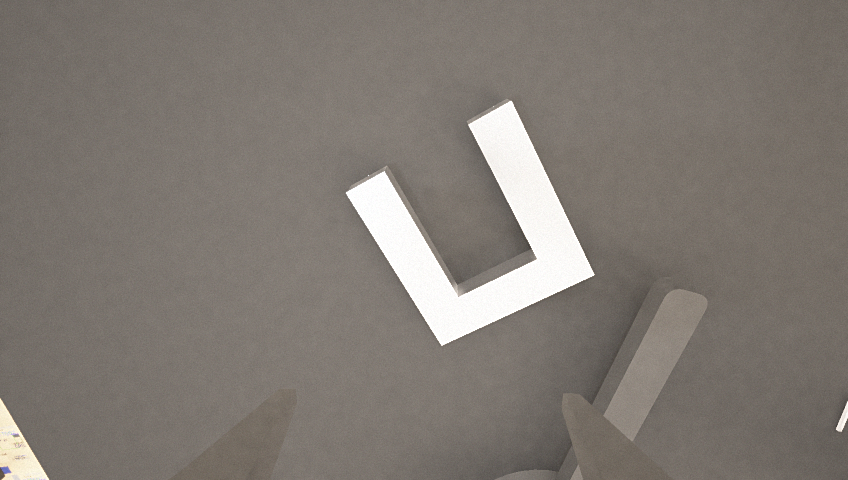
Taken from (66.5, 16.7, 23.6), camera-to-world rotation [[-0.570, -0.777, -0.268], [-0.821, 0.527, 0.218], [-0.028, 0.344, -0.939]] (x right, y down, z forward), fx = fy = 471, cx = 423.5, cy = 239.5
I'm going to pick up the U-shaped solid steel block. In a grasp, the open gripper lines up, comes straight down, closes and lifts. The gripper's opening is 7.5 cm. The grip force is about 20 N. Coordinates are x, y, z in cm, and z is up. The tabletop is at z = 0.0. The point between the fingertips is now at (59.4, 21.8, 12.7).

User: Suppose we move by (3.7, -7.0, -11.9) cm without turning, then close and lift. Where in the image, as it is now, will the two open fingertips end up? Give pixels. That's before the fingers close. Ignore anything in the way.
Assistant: (431, 105) and (593, 105)

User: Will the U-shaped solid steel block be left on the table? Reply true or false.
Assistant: true
